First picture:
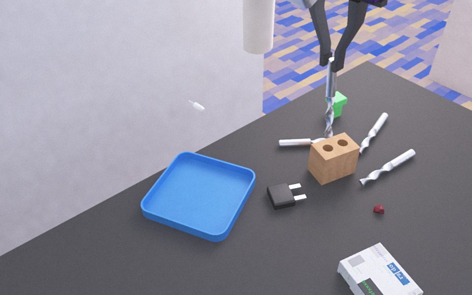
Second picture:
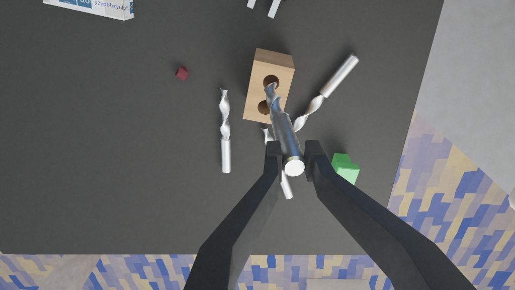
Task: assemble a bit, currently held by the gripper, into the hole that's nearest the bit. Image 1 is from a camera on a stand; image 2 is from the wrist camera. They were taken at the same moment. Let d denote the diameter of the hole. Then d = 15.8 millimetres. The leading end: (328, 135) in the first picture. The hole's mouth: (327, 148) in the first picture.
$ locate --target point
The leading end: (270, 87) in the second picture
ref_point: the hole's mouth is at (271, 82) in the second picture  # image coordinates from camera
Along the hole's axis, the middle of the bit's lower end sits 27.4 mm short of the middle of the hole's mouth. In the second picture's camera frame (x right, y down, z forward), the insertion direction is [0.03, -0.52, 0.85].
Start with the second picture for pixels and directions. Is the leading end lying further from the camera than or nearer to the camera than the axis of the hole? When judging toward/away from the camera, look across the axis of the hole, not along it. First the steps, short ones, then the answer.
The second picture: leading end at (270, 87), hole at (271, 82)
The first picture: leading end at (328, 135), hole at (327, 148)
Let g be the gap along the axis, d the offset away from the second picture's camera, and s the offset to the right in the second picture
s ≈ -0.7 mm
In the second picture it looks 3.4 mm out along the axis: 0.32 g + 0.95 d = 3.4
In the first picture it looks 17.3 mm out along the axis: 0.75 g + 0.53 d + 0.4 s = 17.3
Solving: g = 27.4 mm, d = -5.7 mm
Answer: nearer

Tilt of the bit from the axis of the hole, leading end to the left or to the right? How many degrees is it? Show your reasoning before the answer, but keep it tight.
Leading end at (270, 87)
50 mm back along its center line: (277, 111)
If it were straight, that would be at (270, 111)
The difference has a component of 7.5 px to the right
At about 1.43 px/mm, that's 7.5 / 1.43 = 5.2 mm
Its tail end leans asin(5.2 / 50) = 6° that way, so its leading end points to the left
Answer: 6 degrees left
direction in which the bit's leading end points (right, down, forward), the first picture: [0.08, 0.79, 0.60]
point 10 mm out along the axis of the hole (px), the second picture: (271, 86)
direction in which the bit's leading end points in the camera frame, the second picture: [-0.08, -0.53, 0.85]
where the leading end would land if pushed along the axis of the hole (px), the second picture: (270, 77)
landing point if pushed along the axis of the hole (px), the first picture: (325, 149)

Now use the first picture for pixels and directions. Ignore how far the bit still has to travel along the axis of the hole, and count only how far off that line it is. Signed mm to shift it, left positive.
-2.8 mm

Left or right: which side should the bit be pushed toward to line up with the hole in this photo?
right
